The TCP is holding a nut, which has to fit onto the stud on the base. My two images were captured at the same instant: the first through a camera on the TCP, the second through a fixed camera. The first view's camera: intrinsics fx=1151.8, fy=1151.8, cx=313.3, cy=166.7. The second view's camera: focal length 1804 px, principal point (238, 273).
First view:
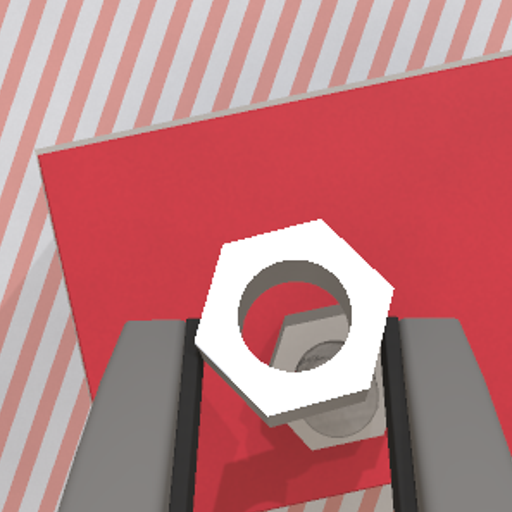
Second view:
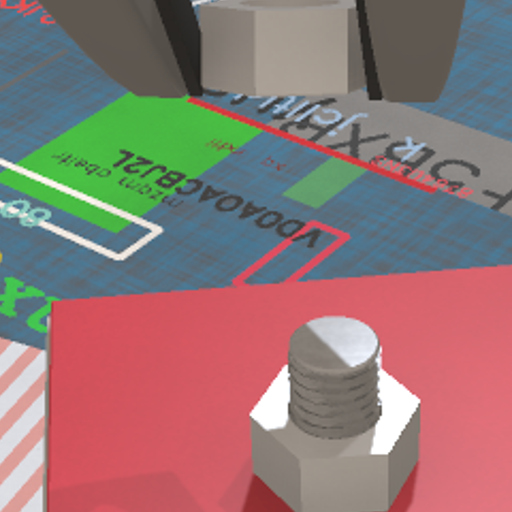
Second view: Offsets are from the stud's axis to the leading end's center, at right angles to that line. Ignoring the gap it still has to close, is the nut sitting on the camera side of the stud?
No
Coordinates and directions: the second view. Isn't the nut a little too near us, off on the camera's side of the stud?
No
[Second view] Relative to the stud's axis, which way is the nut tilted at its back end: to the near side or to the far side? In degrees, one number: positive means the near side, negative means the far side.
-22
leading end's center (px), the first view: (295, 333)
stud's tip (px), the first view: (338, 398)
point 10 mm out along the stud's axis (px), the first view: (342, 416)
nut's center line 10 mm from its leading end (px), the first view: (294, 315)
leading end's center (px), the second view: (290, 85)
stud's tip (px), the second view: (334, 342)
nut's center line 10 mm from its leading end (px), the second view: (289, 4)
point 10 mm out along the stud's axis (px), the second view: (333, 278)
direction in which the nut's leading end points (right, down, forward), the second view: [0.01, 0.97, 0.24]
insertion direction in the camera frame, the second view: [0.04, 0.81, 0.58]
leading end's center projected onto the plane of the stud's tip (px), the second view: (296, 272)
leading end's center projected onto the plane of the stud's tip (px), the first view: (292, 295)
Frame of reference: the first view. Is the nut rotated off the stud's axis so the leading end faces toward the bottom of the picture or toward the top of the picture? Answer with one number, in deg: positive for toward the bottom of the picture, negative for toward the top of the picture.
22
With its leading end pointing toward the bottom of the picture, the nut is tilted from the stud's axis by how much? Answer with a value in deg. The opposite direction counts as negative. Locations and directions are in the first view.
22
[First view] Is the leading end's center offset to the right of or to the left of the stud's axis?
left
